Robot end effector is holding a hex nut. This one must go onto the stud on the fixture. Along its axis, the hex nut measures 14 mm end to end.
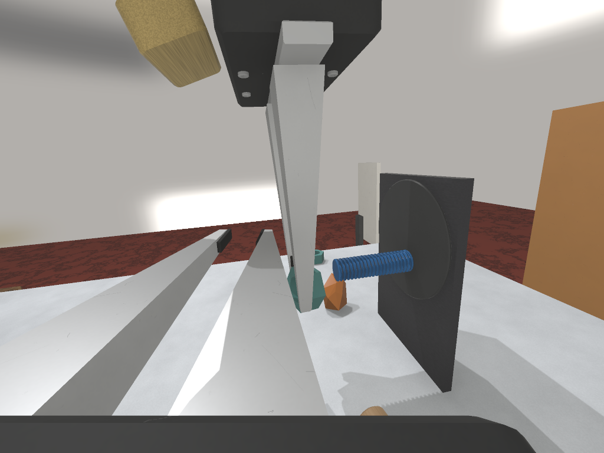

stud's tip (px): (335, 270)
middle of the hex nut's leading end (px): (313, 285)
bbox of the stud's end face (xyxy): [332, 259, 338, 281]
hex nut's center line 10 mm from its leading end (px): (300, 288)
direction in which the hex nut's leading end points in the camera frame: [0.88, -0.08, 0.47]
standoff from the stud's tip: 16 mm
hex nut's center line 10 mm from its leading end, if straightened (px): (299, 287)
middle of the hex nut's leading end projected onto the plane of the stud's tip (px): (337, 282)
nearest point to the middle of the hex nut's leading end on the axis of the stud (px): (312, 273)
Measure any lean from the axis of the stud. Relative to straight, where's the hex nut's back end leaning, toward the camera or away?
It's leaning toward the camera.
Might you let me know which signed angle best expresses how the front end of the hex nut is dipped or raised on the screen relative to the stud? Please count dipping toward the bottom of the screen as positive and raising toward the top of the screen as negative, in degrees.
-3°
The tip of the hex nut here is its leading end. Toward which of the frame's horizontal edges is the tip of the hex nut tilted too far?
Toward the top edge
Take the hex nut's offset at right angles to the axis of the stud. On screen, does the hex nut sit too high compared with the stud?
No
